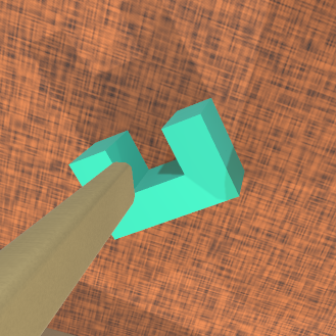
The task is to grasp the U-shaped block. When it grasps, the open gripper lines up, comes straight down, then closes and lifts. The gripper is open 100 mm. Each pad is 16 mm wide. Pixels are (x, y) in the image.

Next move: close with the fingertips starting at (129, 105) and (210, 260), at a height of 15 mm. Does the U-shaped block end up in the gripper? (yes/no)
yes
